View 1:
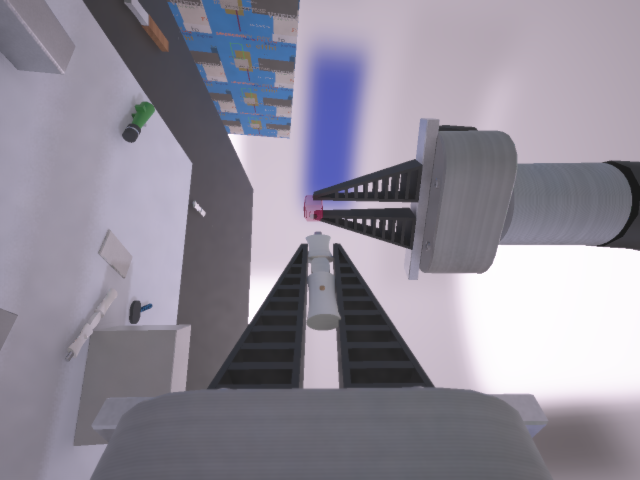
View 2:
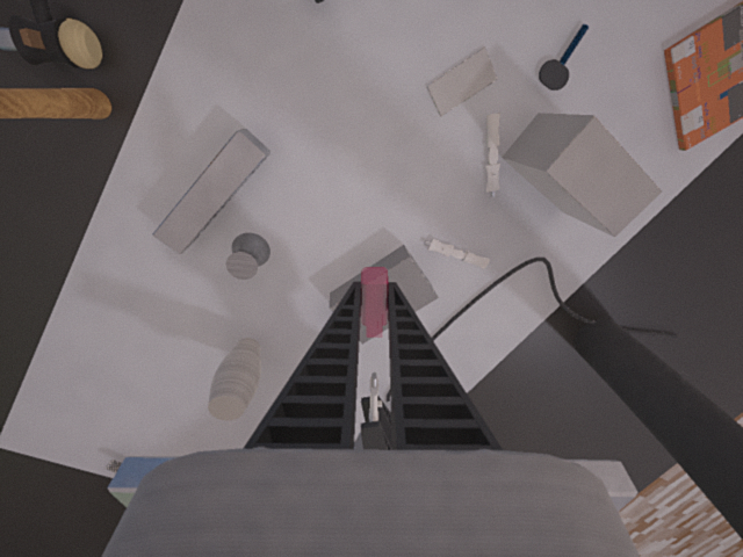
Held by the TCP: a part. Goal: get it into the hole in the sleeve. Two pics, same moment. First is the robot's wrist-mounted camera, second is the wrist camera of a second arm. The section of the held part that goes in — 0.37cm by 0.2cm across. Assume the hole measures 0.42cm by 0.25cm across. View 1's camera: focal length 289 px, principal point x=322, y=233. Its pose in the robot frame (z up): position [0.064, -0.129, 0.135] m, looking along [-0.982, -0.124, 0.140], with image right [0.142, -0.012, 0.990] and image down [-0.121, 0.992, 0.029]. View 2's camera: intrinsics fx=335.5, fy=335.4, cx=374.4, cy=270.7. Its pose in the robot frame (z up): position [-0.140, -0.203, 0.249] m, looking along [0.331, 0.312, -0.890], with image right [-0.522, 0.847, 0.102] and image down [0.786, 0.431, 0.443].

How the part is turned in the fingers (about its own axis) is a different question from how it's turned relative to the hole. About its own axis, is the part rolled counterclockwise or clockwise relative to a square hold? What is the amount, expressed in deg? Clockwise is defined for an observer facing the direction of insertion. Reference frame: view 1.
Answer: Unclear from this view: probably between 23 degrees clockwise and 10 degrees counterclockwise. A closer look or another angle would help.
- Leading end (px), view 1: x=318, y=233
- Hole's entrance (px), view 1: x=313, y=216
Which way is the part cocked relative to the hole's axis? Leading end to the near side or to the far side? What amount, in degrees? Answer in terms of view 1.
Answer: 0 degrees
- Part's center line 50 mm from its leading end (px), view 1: x=322, y=302
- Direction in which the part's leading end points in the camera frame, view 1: [-0.04, -0.41, 0.91]
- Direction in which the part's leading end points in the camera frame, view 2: [0.01, -0.86, -0.51]
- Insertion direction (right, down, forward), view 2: [0.01, -0.85, -0.53]
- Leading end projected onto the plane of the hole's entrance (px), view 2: x=374, y=334
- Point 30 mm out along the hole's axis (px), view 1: x=312, y=241
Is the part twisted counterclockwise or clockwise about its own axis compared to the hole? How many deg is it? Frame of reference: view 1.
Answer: Unclear from this view: probably between 27 degrees clockwise and 6 degrees counterclockwise. I'd look again from closer, or from another side.
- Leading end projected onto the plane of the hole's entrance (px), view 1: x=317, y=216
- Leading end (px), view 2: x=374, y=375
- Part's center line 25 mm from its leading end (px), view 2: x=373, y=416
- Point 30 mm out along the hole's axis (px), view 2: x=373, y=386
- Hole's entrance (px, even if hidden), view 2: x=374, y=330
